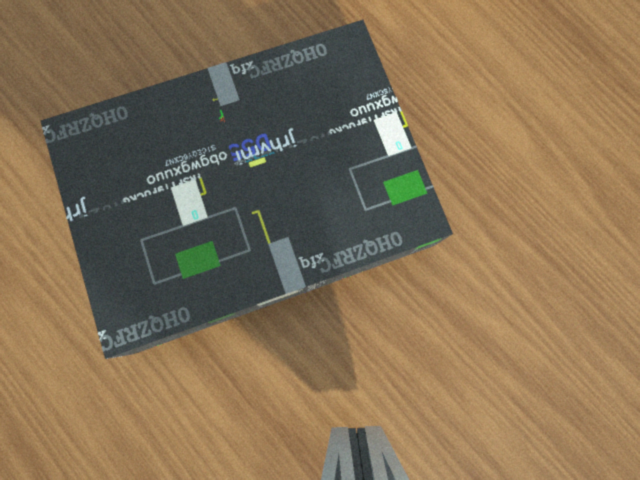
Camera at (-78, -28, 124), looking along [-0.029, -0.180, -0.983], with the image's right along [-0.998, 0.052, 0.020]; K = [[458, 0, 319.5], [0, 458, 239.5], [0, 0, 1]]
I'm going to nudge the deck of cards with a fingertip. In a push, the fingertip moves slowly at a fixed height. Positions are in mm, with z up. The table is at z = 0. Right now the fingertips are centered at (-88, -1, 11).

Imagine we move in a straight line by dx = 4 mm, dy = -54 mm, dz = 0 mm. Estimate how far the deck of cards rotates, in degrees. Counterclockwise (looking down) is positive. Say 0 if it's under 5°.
16
